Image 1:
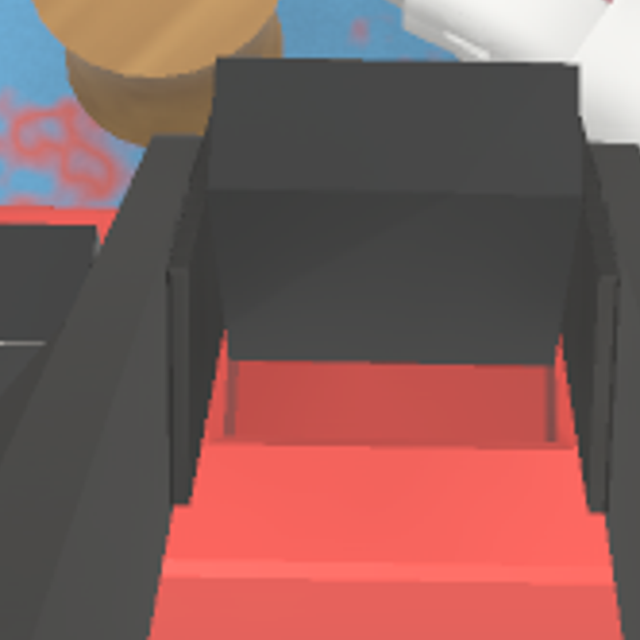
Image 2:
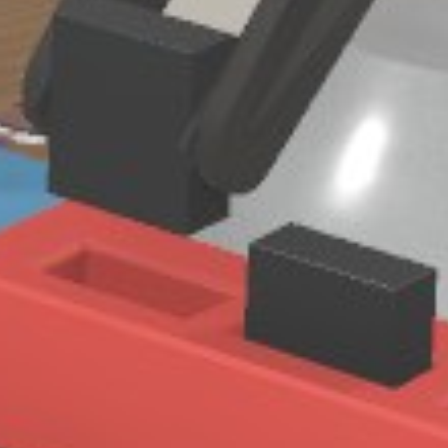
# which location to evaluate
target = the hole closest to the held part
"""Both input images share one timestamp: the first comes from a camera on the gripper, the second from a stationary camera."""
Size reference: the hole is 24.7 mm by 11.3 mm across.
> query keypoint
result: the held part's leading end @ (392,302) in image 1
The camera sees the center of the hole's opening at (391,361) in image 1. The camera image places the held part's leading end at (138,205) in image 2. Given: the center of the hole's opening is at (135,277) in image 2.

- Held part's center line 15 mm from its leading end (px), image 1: (394,201)
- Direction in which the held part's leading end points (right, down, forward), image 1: [-0.02, 0.50, 0.87]
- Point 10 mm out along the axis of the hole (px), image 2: (137,205)
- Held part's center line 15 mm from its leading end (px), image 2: (142,96)
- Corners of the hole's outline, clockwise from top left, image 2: (34,265), (87,240), (236,289), (184,315)
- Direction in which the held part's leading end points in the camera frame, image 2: [-0.04, 0.94, 0.33]
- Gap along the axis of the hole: 10 mm
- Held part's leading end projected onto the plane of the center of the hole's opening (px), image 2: (135,277)
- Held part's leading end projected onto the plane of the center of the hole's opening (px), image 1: (391,361)
